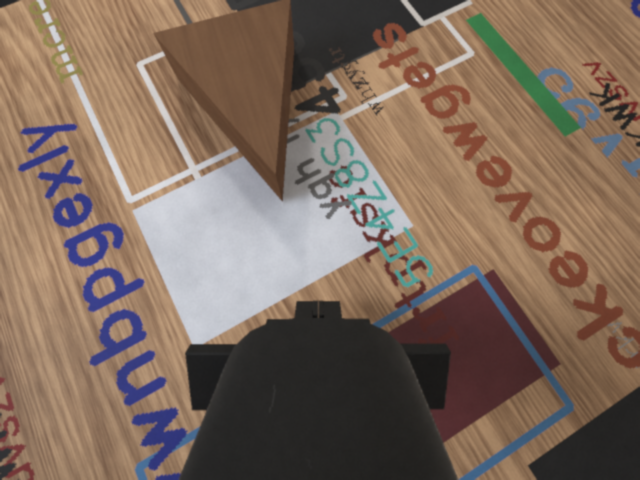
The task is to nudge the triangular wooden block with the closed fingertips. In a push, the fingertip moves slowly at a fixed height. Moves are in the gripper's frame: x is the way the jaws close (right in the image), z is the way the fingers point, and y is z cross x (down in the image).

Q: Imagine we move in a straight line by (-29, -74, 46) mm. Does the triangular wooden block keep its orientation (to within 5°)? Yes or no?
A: Yes

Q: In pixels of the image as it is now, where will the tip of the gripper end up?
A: (263, 145)

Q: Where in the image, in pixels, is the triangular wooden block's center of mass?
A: (245, 86)

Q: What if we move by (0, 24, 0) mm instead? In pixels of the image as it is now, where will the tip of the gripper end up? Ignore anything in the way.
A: (318, 353)

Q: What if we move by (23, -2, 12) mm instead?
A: (363, 294)
